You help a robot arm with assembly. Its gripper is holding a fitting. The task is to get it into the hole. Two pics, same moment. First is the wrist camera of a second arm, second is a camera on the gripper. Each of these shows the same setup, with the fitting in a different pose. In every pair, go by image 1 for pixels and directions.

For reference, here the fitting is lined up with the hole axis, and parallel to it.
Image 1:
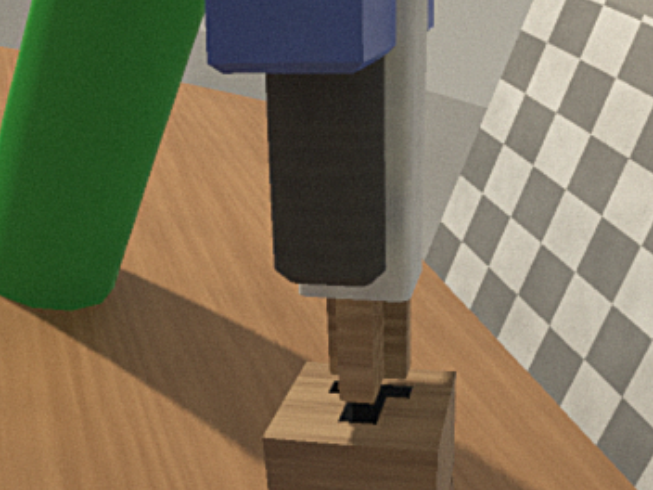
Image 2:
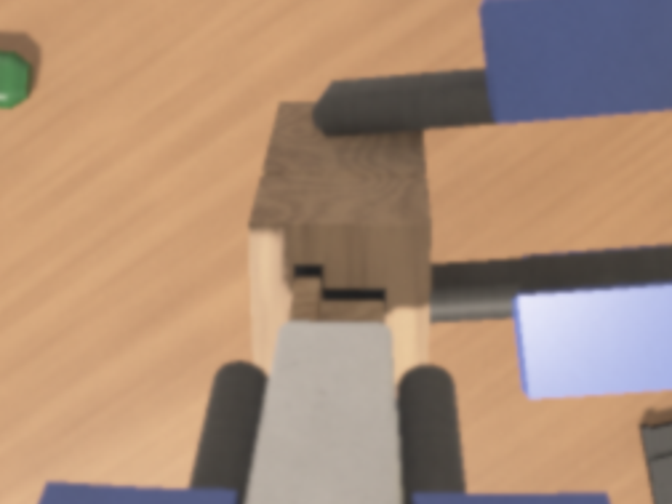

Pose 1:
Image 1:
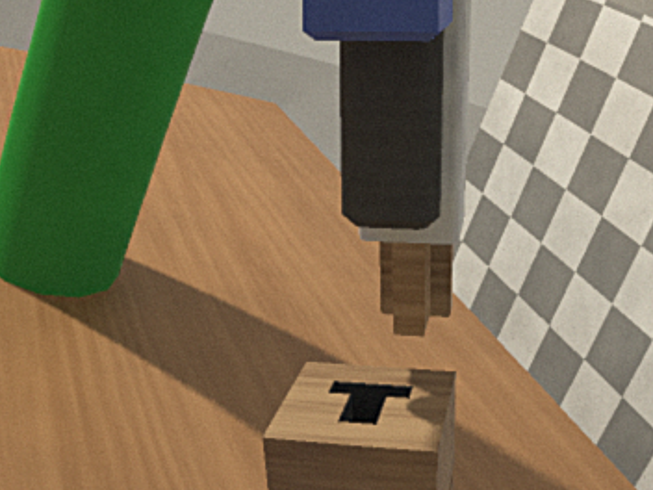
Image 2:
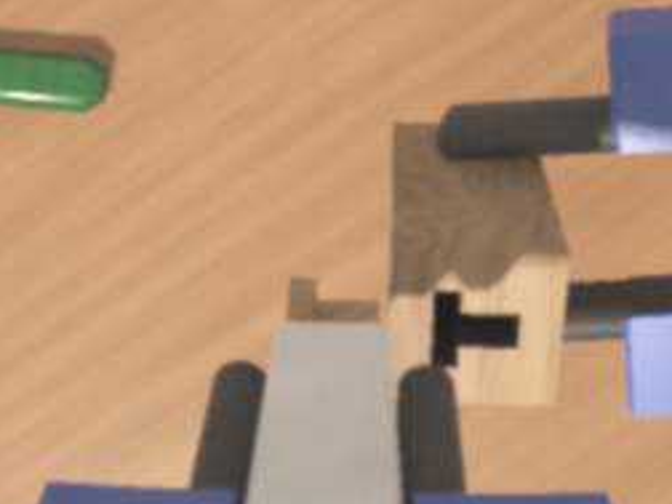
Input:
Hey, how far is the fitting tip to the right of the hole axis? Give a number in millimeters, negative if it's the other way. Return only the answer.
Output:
6
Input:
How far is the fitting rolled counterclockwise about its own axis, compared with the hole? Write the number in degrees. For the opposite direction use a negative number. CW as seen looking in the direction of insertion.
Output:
1
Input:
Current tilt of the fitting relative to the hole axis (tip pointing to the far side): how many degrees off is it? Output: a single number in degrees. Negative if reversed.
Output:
1
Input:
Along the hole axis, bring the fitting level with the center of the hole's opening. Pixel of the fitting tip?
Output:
(413, 349)
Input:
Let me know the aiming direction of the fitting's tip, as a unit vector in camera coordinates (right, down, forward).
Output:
[-0.01, 0.91, 0.41]

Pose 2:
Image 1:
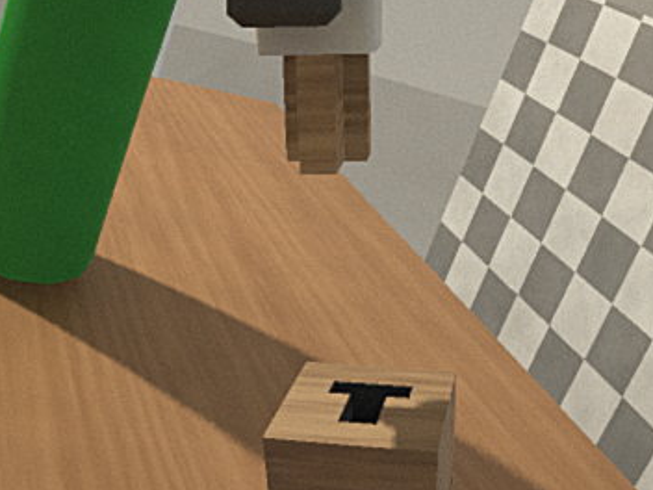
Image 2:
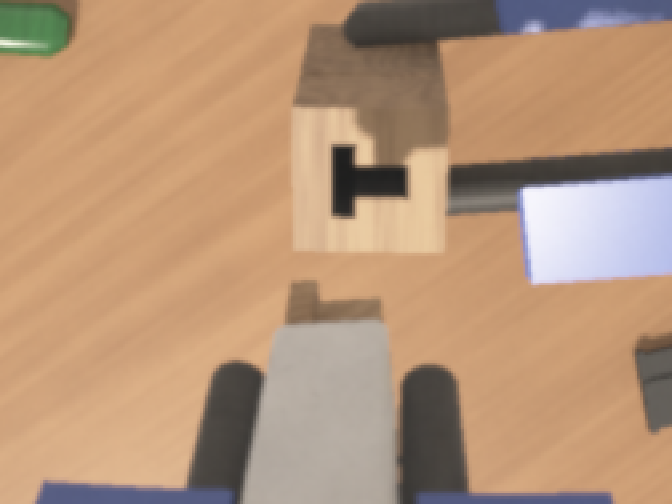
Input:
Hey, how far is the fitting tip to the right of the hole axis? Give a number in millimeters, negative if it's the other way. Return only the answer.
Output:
-4
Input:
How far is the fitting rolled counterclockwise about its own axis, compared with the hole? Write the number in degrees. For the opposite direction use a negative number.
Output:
5
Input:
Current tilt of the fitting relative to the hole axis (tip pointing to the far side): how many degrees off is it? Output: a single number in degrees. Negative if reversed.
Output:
0
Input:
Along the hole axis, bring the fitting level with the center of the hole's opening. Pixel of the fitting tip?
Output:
(333, 388)
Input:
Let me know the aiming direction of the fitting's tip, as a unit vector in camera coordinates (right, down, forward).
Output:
[0.00, 0.92, 0.39]

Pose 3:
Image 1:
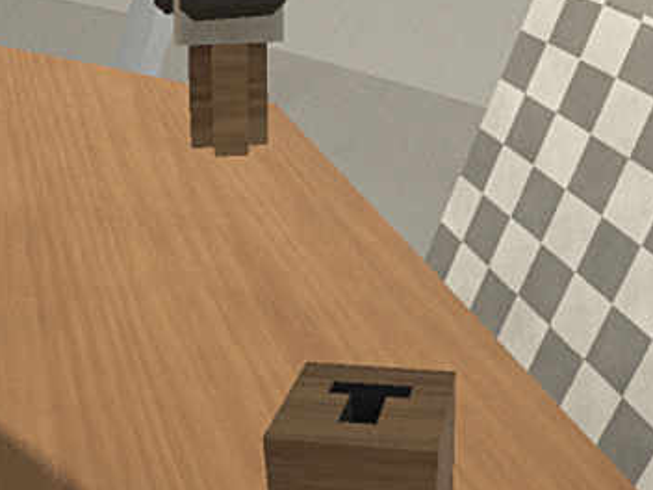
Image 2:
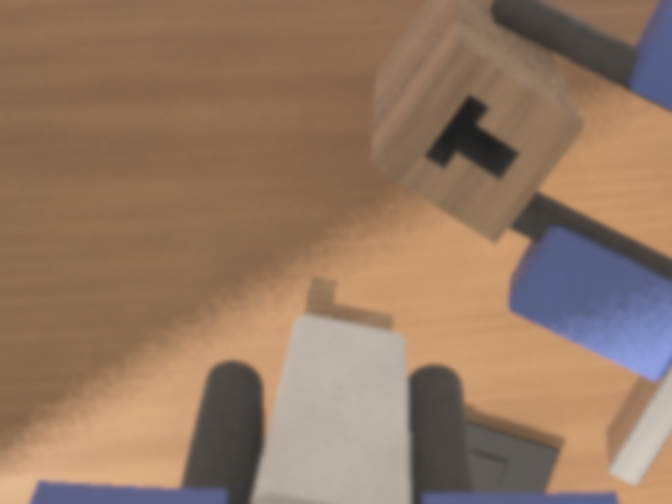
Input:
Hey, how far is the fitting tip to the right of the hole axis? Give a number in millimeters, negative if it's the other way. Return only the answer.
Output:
-15
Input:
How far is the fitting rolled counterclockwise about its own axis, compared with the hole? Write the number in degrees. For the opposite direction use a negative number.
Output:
22
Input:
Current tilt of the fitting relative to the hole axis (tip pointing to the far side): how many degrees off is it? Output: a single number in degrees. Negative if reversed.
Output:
-1
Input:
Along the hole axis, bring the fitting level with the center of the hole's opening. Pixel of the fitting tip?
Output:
(246, 366)
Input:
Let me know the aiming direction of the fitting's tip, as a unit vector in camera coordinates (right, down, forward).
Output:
[-0.03, 0.93, 0.36]
